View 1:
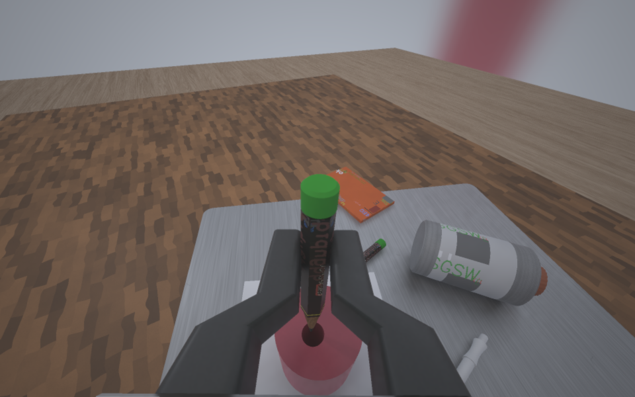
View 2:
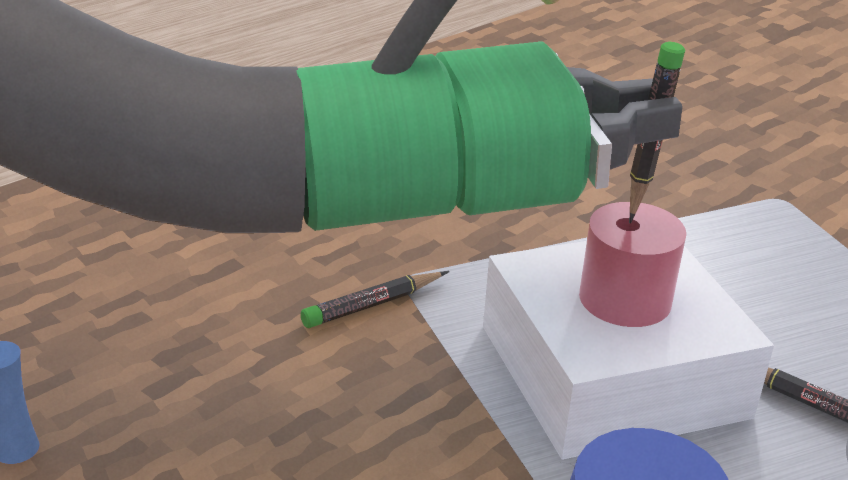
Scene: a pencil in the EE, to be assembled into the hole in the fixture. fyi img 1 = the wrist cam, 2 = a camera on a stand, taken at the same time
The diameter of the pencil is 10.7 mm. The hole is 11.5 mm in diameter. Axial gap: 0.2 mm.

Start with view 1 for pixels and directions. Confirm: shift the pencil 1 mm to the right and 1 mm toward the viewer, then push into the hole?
No. Tilt the pencil's tail end 3° toward the viewer, pivoting on its bottom. Then make that move, and slide it straight in.
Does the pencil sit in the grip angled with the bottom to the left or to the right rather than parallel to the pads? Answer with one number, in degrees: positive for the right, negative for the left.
-2
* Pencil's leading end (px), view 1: [311, 330]
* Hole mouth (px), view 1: [312, 333]
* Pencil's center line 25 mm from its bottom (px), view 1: [312, 306]
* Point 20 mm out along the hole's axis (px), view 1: [313, 318]
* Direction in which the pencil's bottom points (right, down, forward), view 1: [-0.05, 0.78, 0.62]
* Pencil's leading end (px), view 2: [630, 222]
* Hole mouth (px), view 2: [628, 224]
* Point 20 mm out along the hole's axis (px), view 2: [634, 188]
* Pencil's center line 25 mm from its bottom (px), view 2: [641, 177]
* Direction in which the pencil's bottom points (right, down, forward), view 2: [-0.11, 0.82, 0.56]
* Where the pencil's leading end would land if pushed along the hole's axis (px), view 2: [630, 223]
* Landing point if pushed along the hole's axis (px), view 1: [311, 330]
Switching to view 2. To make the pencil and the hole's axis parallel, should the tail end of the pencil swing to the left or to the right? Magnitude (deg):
3° left
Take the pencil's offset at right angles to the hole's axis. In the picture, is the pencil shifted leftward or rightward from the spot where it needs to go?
It's shifted rightward.
